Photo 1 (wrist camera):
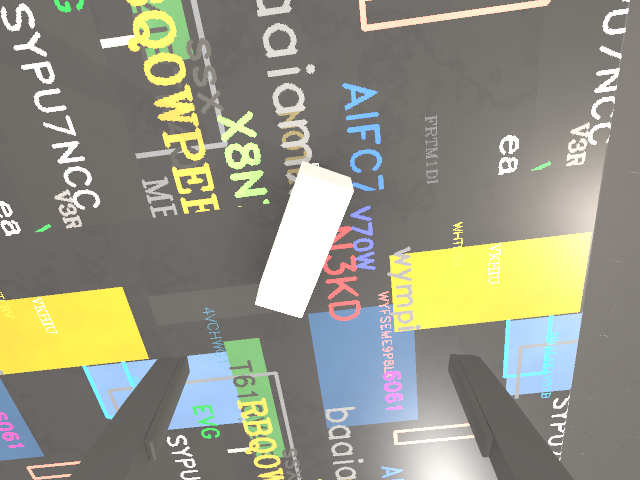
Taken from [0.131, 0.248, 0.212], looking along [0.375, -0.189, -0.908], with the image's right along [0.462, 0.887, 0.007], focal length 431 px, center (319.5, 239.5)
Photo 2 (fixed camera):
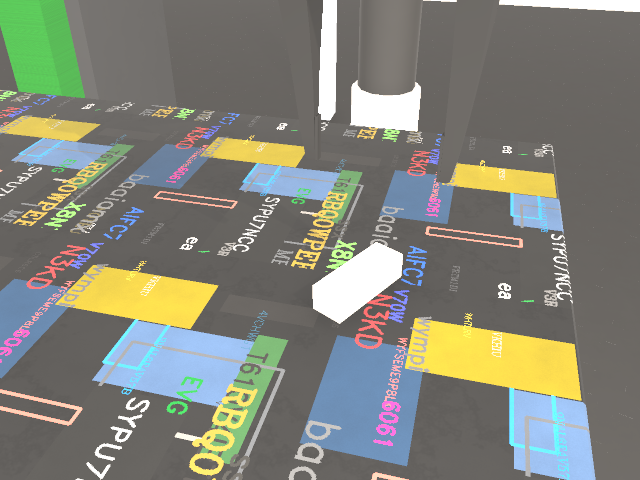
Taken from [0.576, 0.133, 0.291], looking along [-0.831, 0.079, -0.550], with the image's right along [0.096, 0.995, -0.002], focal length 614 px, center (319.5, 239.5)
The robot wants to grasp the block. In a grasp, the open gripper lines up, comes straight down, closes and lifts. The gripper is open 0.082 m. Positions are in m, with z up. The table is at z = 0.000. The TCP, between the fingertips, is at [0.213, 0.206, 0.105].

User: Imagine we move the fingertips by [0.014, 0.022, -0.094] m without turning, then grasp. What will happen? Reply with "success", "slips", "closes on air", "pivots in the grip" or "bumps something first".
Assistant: bumps something first

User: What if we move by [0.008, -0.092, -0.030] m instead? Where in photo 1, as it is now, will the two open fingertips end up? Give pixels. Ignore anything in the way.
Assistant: [39, 408] and [232, 407]

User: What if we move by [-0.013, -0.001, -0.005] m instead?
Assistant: [166, 324] and [427, 322]

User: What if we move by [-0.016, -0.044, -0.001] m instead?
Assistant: [46, 376] and [301, 375]

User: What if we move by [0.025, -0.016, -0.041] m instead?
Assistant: [216, 353] and [406, 352]
